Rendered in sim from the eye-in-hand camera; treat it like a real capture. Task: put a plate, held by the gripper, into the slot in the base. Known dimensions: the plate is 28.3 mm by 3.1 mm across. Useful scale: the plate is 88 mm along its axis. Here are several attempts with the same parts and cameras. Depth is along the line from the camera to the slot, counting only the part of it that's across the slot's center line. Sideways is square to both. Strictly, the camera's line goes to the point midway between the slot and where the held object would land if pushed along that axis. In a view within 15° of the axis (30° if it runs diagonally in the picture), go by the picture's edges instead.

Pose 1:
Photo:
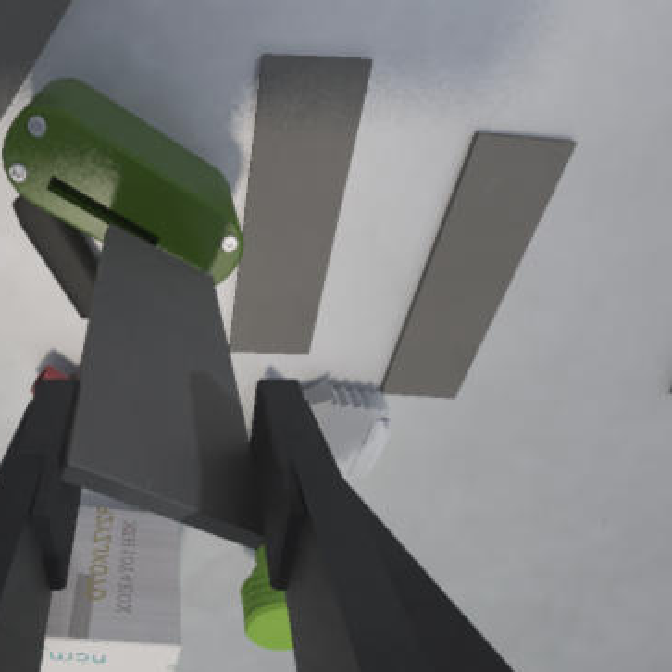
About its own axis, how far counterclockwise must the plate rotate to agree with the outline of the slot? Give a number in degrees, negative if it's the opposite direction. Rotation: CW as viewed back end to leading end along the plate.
-2
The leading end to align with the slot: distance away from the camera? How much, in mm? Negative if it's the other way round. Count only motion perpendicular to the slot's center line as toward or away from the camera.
-5.9
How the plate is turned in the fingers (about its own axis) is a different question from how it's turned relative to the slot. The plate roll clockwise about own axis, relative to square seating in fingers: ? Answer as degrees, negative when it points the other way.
28
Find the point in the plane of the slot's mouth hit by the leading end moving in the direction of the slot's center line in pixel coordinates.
(160, 247)

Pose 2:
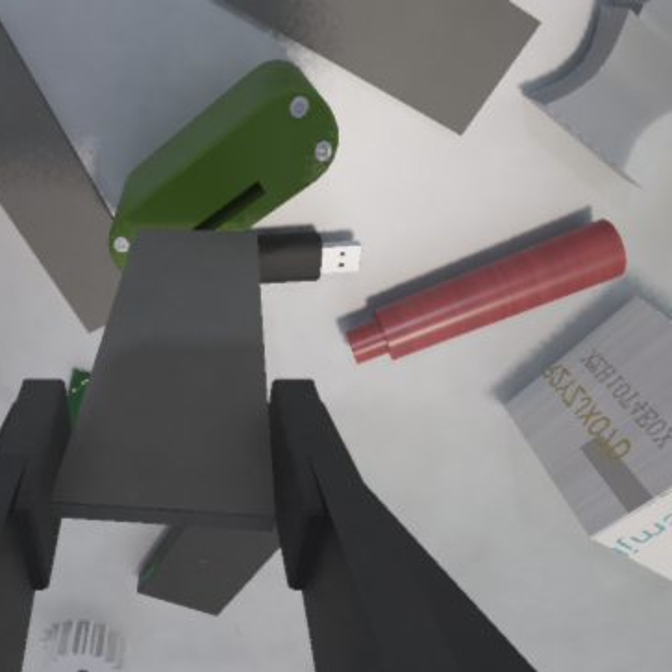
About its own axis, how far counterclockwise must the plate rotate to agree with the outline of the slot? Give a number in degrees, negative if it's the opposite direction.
38
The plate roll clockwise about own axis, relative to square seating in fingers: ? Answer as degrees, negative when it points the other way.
0
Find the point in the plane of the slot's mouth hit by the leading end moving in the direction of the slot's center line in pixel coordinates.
(196, 223)

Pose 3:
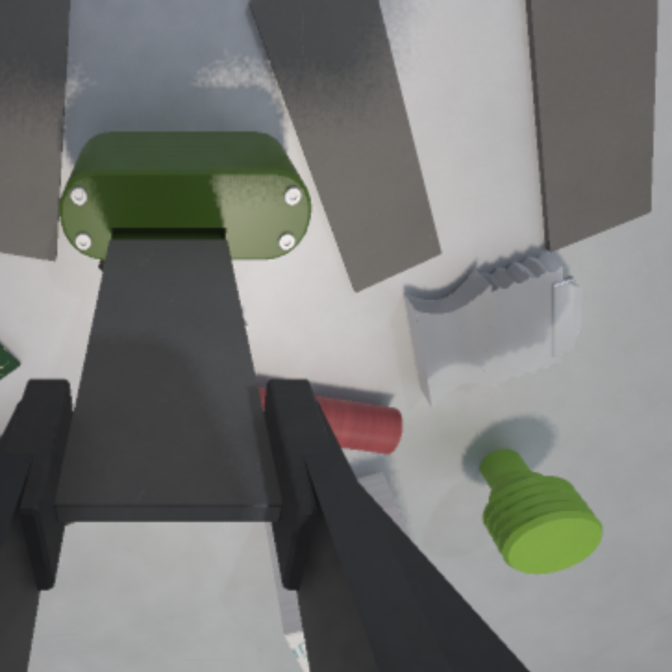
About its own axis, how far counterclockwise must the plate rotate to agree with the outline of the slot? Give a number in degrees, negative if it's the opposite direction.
0
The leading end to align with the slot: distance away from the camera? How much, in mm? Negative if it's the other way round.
0.0
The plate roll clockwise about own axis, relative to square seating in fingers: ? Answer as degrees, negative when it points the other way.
0
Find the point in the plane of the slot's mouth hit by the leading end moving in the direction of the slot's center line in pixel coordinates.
(168, 235)

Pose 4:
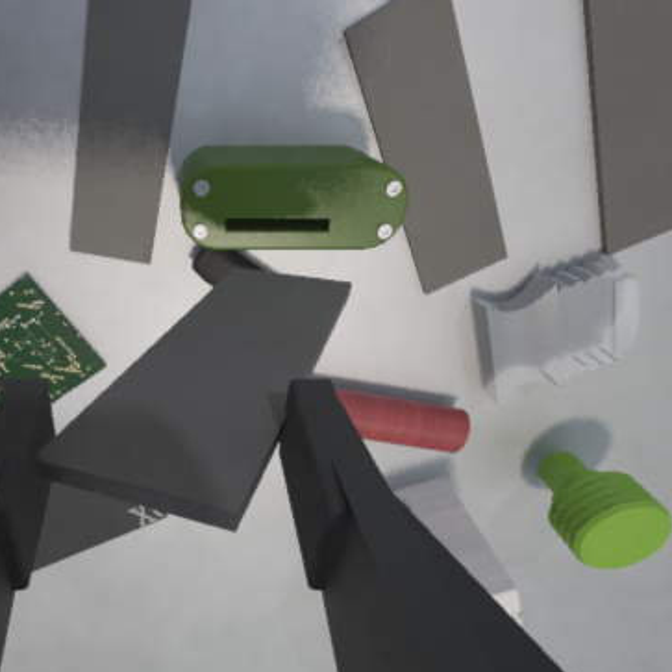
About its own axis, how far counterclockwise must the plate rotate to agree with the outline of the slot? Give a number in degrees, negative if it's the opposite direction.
0
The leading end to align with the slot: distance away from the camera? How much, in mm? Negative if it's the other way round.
-4.3
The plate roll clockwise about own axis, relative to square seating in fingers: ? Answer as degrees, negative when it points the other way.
0
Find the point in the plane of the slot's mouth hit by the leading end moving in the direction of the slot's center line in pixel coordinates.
(273, 246)
